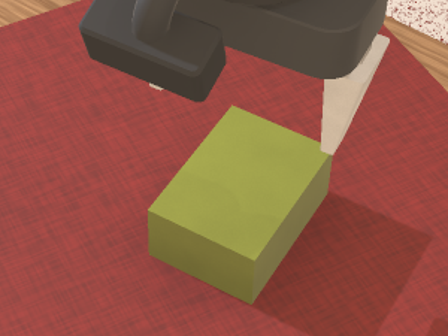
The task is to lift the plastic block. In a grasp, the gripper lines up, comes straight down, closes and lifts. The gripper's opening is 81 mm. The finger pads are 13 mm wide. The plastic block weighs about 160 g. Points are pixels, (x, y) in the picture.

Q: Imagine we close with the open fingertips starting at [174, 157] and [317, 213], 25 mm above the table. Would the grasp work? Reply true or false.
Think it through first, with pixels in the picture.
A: Way in: clear.
The fingers overlap it by 11 mm from their tips.
Width at the pads: 59 mm
Once gripped, the pads press on it head-on.
Weight: about 160 g
Center of mass: [241, 201], 6 mm horizontally from the middle of where it's gripped
The pads can hold that.
Answer: true
